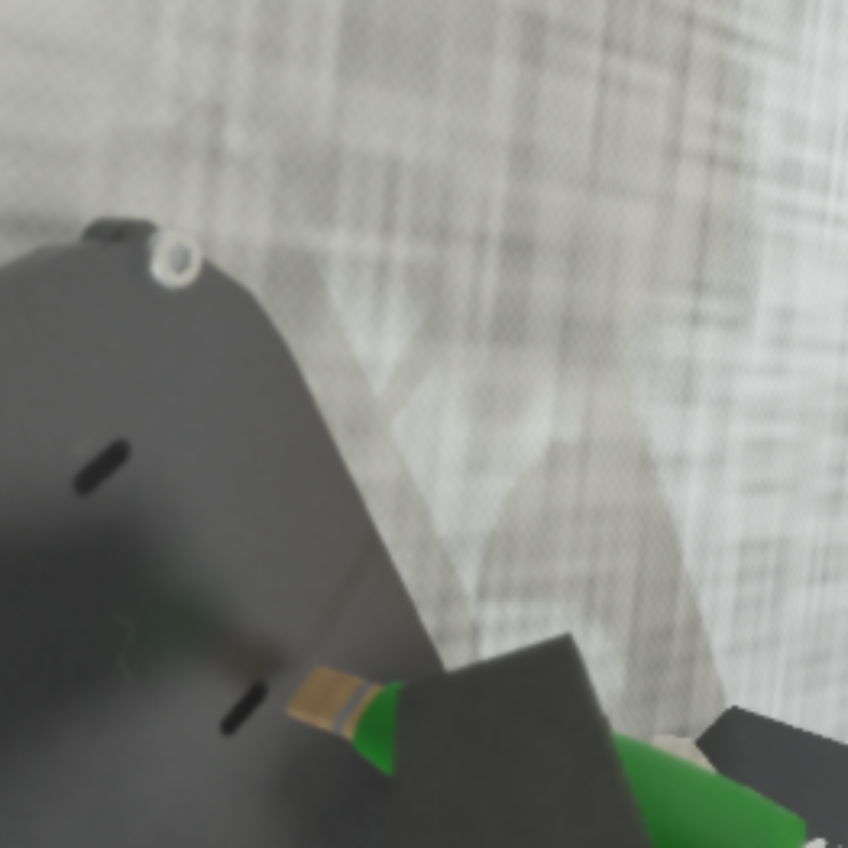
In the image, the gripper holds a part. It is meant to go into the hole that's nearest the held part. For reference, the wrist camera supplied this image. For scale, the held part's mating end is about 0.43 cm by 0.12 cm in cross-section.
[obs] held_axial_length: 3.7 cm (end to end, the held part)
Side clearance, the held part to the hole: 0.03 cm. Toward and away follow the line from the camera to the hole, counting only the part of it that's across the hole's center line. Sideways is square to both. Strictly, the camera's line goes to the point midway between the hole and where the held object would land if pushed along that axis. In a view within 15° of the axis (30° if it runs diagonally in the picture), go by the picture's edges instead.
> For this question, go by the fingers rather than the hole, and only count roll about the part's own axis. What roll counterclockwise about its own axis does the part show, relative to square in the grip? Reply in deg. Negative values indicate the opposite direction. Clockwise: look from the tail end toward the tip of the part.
2

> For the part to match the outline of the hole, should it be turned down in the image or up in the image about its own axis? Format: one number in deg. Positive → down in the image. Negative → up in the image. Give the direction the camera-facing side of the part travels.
-2

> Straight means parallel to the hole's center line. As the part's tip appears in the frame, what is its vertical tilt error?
Tip tilted down

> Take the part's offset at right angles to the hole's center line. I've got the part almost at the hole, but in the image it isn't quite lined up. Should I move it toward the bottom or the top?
bottom

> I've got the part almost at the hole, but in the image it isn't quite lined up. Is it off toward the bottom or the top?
top

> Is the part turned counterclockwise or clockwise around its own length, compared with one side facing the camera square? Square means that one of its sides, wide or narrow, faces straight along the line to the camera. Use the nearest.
Clockwise

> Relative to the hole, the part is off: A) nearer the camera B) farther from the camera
B

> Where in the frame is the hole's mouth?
[244, 708]

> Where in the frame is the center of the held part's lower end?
[305, 690]

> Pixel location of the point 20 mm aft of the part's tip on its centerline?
[524, 769]

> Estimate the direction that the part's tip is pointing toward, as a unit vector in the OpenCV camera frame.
[-0.65, -0.02, 0.76]

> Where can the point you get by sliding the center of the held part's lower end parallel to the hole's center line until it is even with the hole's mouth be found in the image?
[288, 682]

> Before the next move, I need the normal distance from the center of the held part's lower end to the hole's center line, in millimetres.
4.3
